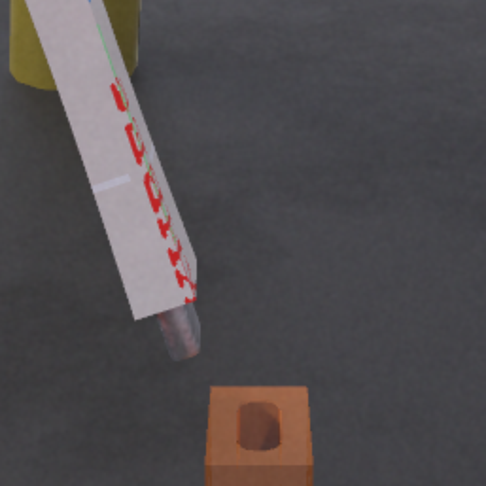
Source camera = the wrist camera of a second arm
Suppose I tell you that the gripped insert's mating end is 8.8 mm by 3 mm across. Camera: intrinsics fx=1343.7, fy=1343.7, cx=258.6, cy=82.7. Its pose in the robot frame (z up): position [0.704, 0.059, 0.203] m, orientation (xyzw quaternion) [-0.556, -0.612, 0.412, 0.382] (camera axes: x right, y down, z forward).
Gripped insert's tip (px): [186, 343]
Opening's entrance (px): [259, 423]
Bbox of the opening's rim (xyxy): [236, 399, 281, 449]
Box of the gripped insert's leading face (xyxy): [172, 327, 200, 361]
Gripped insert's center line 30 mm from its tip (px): [84, 53]
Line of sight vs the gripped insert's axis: 72°
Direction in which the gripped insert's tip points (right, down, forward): [0.31, 0.94, 0.15]
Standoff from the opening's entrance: 7.4 mm
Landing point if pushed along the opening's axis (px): [187, 413]
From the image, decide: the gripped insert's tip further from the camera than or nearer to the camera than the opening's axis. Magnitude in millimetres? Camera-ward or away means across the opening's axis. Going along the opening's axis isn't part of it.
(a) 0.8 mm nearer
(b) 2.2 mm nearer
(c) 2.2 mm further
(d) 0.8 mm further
c
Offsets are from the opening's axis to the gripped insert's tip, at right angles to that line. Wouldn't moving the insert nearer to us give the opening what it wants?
Yes
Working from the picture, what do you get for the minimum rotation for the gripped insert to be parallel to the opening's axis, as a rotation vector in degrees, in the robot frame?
[-18, 3, -2]
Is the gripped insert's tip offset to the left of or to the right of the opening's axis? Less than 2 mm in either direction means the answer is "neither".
Left
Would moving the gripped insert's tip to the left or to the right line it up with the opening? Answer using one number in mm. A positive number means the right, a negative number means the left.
7.0
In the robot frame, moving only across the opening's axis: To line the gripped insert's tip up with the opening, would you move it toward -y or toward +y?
+y
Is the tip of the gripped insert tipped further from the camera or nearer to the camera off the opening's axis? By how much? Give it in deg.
Nearer, 5°
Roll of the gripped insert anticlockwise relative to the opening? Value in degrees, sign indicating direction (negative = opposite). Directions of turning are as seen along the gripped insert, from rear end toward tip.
3
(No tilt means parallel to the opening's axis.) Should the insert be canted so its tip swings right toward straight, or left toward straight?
Left
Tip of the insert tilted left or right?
Right
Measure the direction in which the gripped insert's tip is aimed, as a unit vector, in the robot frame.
[0.18, 0.34, -0.92]
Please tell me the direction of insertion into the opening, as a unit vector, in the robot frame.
[0.14, 0.02, -0.99]
